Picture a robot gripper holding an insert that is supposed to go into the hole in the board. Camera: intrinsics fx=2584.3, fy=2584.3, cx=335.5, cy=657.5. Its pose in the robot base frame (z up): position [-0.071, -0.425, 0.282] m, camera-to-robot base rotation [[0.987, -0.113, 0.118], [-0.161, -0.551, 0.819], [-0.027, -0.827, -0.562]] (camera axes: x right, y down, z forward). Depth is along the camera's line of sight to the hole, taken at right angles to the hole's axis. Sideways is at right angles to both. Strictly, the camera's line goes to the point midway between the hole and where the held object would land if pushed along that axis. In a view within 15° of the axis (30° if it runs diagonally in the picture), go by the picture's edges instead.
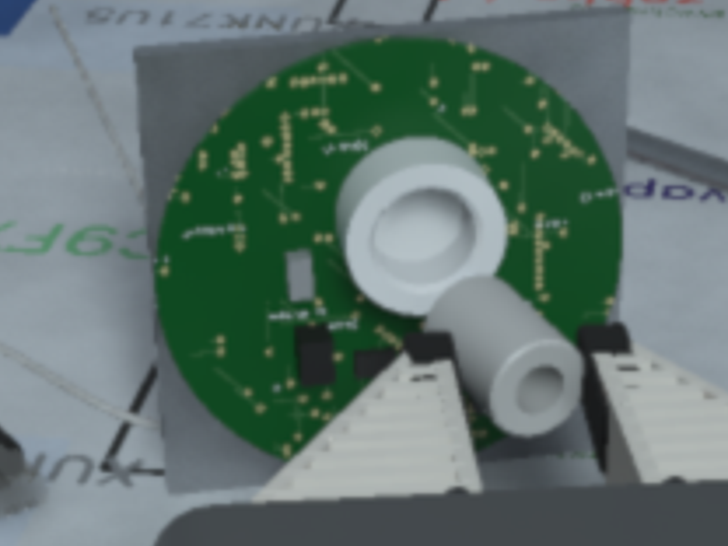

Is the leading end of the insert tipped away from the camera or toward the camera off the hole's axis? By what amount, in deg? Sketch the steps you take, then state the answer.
Leading end at (471, 322)
20 mm back along its center line: (519, 370)
If it were straight, that would be at (493, 371)
The difference has a component of 11.5 px away from the camera
At about 4.75 px/mm, that's 11.5 / 4.75 = 2.4 mm
Its tail end leans asin(2.4 / 20) = 7° that way, so its leading end points toward the camera
Answer: Toward, 7°

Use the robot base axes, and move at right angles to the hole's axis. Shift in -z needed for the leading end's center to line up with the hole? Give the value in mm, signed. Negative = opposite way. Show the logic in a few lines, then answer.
Move right ≈ -1.2 mm, along [0.93, 0.00, 0.37]
Move away from the camera ≈ -1.4 mm, along [0.37, 0.00, -0.93]
z: -1.2 × 0.37 + -1.4 × -0.93 = 0.9 mm
Answer: -0.9

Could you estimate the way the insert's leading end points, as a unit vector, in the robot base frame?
[-0.25, 0.97, 0.03]

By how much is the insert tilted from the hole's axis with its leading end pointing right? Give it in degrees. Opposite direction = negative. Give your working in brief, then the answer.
Leading end at (471, 322)
20 mm back along its center line: (519, 370)
If it were straight, that would be at (493, 371)
The difference has a component of 24.5 px right
At about 5.53 px/mm, that's 24.5 / 5.53 = 4.4 mm
Its tail end leans asin(4.4 / 20) = 13° that way, so its leading end points left
Answer: -13

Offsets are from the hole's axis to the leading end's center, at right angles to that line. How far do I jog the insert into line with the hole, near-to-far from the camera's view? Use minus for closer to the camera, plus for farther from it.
-1.4 mm

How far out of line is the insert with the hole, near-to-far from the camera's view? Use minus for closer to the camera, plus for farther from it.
+1.4 mm

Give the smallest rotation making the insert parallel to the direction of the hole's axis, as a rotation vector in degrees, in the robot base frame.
[-2, 0, -15]

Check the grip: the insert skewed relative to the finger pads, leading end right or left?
Left

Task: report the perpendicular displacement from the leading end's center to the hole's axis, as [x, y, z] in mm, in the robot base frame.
[-1.6, 0.0, 0.9]
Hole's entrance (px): (426, 240)
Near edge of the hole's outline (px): (407, 197)
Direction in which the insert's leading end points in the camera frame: [-0.40, -0.53, 0.75]
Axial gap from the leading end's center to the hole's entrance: 35.3 mm
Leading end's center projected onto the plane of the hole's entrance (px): (434, 243)
